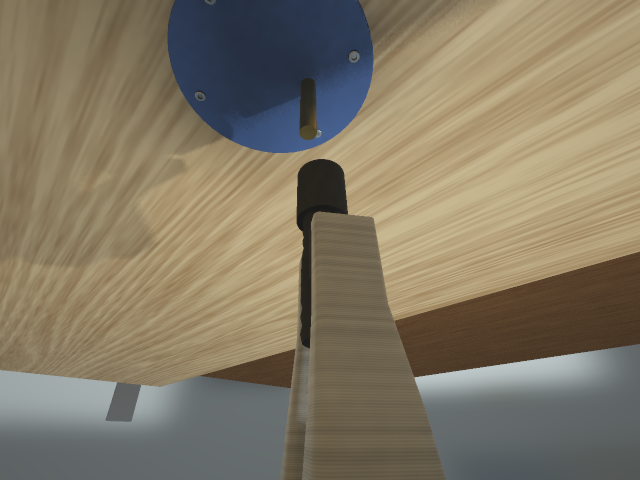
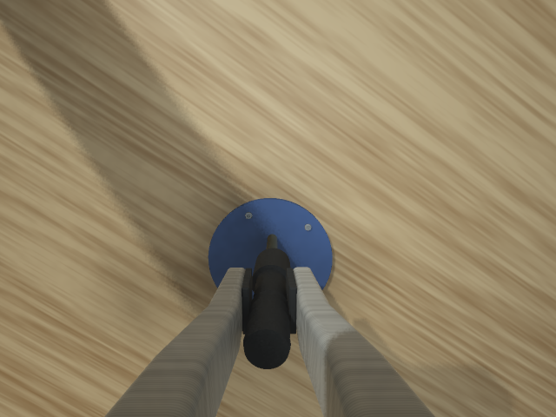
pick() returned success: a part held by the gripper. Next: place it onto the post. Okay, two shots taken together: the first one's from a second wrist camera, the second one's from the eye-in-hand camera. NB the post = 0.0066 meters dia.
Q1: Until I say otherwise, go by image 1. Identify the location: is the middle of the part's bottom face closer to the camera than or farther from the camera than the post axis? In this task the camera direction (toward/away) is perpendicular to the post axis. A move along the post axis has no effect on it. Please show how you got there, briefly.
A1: Image 1: leading end at (320, 176), post at (308, 132)
Image 2: leading end at (272, 264), post at (271, 256)
Let g be the gap along the axis, d the offset away from image 1's camera, and s the offset to the right in image 1
s ≈ 4.4 mm
In image 1 it looks 14.1 mm out along the axis: 0.61 g + 0.79 d - 0.02 s = 14.1
In image 2 it looks 0.7 mm across the axis (right is positive): 0.98 d - 0.21 s = 0.7
Solving: g = 21.1 mm, d = 1.7 mm
Answer: Farther
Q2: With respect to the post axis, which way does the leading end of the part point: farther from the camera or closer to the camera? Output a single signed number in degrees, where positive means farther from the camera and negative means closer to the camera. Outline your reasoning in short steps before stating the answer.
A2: If it were straight, the part would be seen about 45° from end-on
It's seen about 44° from end-on
Its rear end leans 45 - 44 = 1° closer to the camera, so its leading end points farther from the camera
Answer: 1
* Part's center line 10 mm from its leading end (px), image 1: (321, 198)
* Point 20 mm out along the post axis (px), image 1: (308, 170)
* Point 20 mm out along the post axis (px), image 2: (271, 272)
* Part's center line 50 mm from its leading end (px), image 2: (267, 333)
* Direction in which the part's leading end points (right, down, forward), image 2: [0.04, -0.19, 0.98]
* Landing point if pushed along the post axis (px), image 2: (273, 248)
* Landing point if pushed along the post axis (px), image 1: (319, 136)
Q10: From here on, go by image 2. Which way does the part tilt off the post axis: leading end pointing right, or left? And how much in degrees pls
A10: Right, 1°
